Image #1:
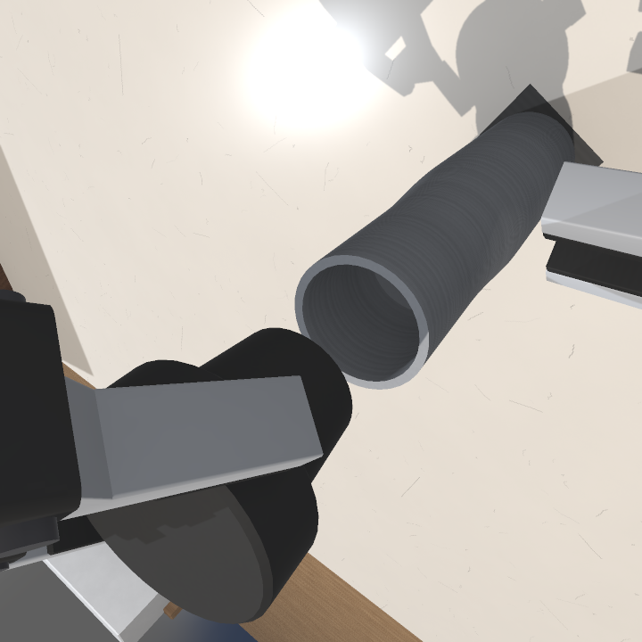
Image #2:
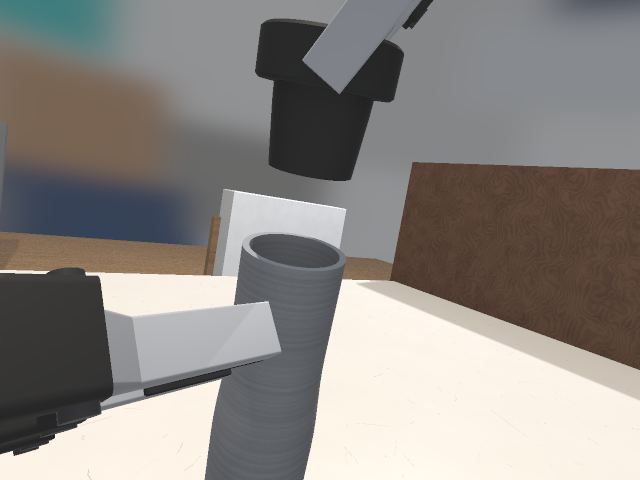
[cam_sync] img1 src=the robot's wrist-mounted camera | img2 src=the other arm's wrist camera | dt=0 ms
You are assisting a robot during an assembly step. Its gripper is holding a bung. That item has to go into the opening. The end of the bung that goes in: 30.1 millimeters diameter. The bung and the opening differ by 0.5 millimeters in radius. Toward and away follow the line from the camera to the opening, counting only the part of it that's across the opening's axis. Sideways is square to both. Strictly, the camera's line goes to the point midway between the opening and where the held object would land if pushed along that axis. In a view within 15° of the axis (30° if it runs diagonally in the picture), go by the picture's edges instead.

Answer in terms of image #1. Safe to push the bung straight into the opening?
Yes. It's lined up and straight, so push it straight in.
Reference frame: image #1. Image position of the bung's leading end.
[293, 386]
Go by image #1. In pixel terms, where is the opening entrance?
[357, 325]
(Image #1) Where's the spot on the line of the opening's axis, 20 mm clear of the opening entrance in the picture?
[313, 369]
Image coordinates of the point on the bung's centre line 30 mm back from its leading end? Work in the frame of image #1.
[194, 484]
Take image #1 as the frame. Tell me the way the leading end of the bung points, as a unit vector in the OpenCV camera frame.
[0.50, -0.45, 0.74]
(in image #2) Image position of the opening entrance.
[295, 249]
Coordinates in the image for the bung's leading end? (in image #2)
[310, 170]
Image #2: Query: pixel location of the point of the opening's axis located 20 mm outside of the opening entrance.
[305, 192]
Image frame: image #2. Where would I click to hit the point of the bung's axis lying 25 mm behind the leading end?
[324, 88]
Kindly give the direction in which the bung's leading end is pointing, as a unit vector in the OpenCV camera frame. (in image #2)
[-0.18, 0.93, 0.31]
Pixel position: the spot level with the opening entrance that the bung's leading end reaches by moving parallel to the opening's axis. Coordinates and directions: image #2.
[295, 249]
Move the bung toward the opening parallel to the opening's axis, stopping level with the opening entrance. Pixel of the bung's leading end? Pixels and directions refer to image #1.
[356, 324]
